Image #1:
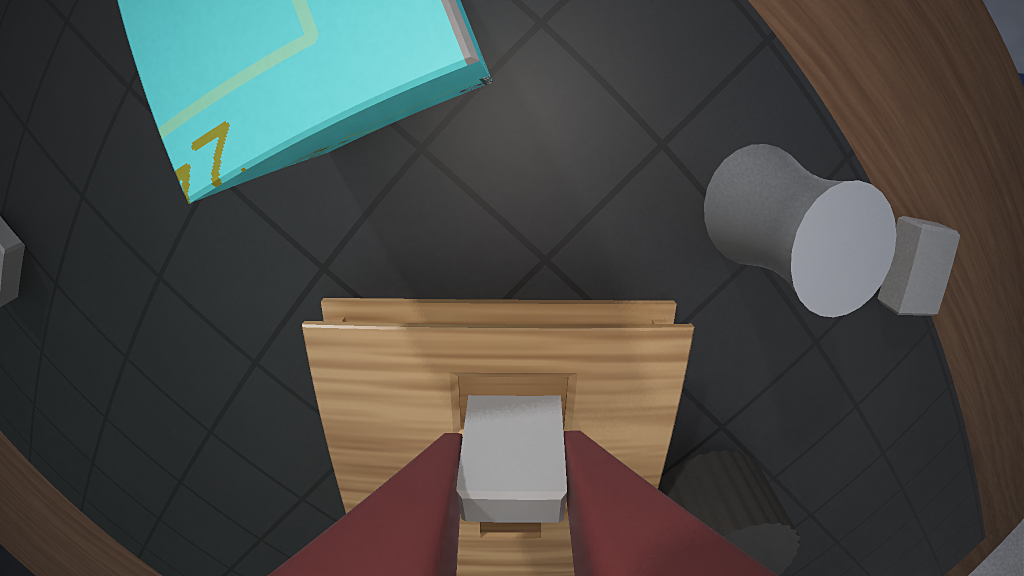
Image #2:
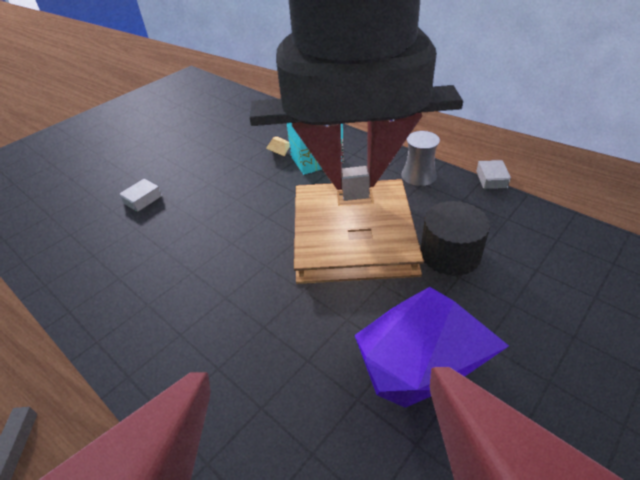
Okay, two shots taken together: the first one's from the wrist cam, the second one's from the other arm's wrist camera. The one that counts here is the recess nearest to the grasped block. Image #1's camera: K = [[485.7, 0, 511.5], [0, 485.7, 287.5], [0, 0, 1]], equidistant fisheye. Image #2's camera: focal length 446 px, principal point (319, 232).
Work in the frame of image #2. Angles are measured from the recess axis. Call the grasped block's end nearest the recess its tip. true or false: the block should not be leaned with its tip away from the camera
true
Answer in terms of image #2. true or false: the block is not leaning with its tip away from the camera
false
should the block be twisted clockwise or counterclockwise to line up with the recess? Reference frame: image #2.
clockwise
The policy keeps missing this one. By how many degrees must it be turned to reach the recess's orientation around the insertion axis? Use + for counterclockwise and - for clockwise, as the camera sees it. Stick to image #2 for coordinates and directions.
-2°
